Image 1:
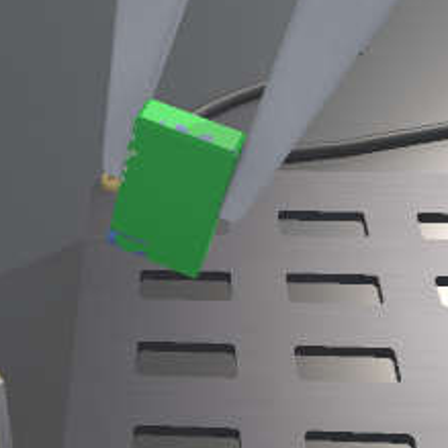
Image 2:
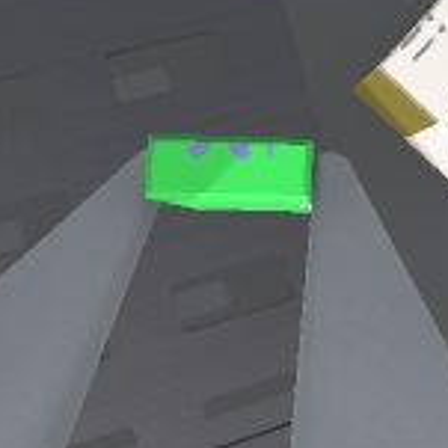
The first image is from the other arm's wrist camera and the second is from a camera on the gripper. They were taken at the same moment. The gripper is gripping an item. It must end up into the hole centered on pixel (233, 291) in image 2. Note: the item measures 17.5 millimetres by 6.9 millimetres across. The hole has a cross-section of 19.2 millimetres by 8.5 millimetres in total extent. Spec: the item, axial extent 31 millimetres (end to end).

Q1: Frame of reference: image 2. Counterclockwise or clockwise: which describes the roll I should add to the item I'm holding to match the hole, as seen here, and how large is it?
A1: Counterclockwise, 18°.

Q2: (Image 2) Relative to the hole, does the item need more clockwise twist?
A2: No.

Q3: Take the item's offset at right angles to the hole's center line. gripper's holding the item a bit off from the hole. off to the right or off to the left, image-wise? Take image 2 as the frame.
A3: to the right

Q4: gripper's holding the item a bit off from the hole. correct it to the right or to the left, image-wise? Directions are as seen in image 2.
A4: to the left

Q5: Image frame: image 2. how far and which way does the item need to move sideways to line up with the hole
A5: 1 mm left

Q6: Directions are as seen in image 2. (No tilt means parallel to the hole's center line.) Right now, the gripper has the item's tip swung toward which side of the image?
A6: Right

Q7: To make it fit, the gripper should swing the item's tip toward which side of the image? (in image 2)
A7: Left

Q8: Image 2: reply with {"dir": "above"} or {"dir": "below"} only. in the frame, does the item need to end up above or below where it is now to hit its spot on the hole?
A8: {"dir": "below"}

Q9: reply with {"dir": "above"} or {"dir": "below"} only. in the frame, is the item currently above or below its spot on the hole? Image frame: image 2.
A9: {"dir": "above"}
